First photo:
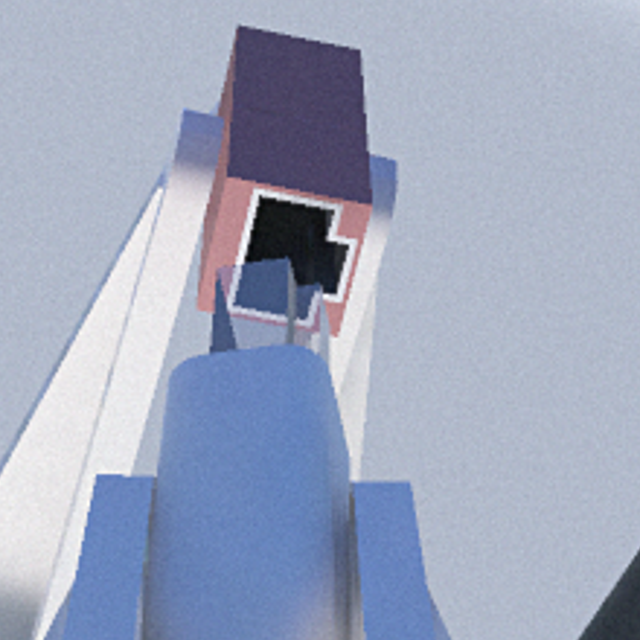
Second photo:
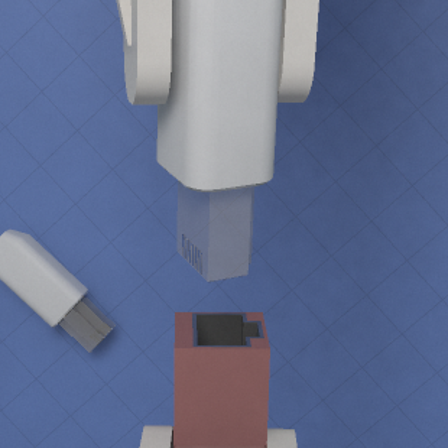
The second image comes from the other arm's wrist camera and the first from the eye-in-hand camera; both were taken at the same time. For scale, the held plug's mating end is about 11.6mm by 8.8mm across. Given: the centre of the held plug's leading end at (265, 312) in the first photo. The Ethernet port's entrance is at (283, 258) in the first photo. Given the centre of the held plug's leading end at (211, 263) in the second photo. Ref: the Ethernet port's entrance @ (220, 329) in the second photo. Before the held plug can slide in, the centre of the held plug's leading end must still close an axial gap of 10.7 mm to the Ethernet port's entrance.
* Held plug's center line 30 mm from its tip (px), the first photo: (253, 547)
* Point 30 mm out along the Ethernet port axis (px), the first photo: (281, 436)
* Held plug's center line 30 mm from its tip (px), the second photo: (217, 71)
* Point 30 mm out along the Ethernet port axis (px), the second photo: (224, 139)
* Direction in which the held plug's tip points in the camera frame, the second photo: [-0.03, 0.92, 0.38]
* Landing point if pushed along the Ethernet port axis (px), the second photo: (210, 329)
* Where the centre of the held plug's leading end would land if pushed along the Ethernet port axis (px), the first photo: (267, 254)
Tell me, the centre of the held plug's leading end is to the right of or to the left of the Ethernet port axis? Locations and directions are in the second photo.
Left
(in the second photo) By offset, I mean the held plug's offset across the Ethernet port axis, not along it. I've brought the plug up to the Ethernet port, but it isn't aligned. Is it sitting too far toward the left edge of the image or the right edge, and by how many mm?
The left edge, 1.6 mm
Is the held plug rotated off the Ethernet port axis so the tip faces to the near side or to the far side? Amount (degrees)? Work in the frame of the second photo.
Far side, 7°
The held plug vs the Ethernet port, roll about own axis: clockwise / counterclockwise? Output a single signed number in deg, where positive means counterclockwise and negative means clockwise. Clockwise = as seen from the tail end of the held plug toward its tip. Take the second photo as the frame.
23
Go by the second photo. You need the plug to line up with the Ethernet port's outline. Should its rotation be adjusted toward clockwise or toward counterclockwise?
It should be adjusted toward clockwise.
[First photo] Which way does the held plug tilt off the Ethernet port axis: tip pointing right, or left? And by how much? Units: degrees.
Right, 1°
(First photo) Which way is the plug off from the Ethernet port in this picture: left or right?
left
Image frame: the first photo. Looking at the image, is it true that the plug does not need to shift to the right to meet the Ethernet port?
No
